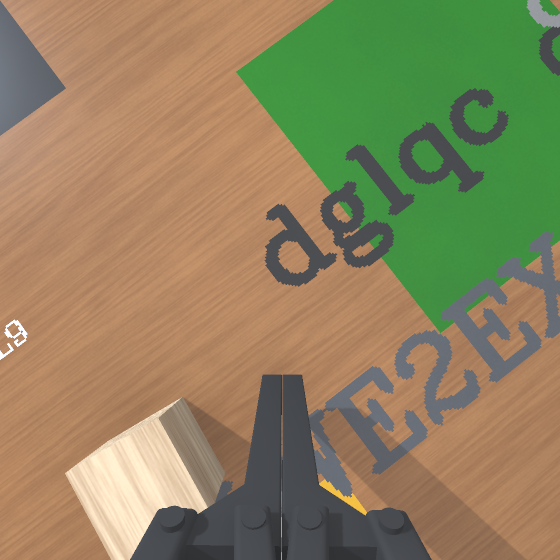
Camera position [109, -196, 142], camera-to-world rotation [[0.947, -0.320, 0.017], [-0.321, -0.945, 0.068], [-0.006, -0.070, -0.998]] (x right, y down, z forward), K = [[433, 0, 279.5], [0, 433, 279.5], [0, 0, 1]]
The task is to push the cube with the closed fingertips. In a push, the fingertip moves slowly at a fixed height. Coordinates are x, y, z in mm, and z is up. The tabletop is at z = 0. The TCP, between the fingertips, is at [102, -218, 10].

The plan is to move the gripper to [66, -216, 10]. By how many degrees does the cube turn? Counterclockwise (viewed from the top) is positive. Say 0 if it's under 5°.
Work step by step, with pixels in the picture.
The push goes from [282, 388] to [168, 421].
In the picture, it goes mostly left.
The center of mass is at [153, 472]. Projected to the push's height, it's at [157, 468].
The push's line passes above the center of mass.
Pushing left, above the center of mass, turns it counterclockwise.
Answer: 14

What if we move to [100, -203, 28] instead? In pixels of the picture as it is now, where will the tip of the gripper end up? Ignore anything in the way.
[255, 347]

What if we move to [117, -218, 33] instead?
[340, 385]
